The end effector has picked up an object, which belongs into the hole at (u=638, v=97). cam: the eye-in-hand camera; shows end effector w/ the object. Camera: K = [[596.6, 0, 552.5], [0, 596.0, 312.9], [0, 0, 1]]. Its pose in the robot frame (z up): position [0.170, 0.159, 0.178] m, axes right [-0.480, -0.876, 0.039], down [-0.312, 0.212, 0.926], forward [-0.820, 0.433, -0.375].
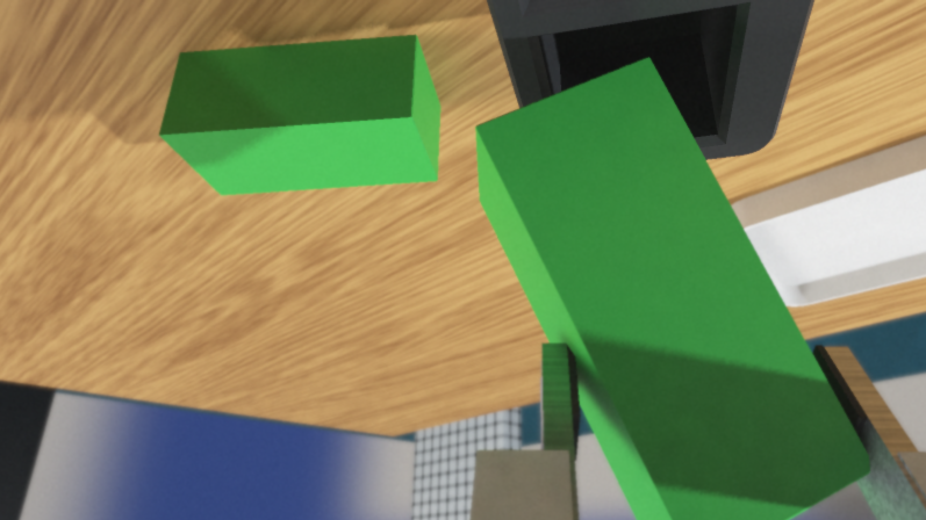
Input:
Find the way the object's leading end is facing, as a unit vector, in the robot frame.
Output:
[0.39, 0.25, -0.89]

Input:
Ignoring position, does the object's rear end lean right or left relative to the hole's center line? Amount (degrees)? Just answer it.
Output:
right, 22.1 deg

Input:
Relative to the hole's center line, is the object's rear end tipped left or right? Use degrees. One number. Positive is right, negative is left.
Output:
22.1

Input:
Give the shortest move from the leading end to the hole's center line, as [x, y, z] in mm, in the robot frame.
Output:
[-12.6, -16.7, 0.0]

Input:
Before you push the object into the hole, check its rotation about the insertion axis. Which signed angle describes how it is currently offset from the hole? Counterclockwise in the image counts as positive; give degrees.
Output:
-11.7°

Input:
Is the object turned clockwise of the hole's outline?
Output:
Yes.

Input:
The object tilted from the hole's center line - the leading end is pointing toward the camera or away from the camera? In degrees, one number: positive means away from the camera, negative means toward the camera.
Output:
-17.0

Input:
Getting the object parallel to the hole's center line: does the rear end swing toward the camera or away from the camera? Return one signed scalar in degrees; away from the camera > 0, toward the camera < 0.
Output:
-17.0

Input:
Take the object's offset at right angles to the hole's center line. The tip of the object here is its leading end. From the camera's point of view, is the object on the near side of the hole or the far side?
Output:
The near side.

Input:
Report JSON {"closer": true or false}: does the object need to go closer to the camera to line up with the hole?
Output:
{"closer": false}

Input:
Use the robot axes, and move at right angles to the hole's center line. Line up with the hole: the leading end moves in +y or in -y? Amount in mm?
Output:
-y, 16.7 mm

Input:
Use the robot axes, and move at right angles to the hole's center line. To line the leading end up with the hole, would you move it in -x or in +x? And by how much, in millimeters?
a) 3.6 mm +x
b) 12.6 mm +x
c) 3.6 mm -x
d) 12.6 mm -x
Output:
d

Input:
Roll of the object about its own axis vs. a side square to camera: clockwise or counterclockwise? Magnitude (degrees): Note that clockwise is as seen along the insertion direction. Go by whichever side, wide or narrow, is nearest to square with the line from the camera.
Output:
clockwise, 17.8 deg

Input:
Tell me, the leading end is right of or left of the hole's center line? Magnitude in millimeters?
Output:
left, 20.1 mm

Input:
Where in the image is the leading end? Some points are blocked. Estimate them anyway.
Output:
(553, 135)

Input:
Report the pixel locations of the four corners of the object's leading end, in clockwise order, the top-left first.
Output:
(476, 125), (646, 57), (610, 143), (480, 198)

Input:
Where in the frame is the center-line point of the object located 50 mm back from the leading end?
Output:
(657, 335)

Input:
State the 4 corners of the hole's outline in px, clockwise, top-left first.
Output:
(538, 43), (739, 11), (718, 140), (565, 160)

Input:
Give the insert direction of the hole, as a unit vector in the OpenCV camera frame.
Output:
[-0.04, -0.93, 0.38]

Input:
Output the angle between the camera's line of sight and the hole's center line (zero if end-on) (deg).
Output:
48.9 deg

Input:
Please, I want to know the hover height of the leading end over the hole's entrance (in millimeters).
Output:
12.7 mm

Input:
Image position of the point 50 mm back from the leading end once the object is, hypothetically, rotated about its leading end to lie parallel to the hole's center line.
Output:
(564, 347)

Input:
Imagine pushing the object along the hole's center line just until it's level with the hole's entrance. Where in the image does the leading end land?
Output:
(551, 90)
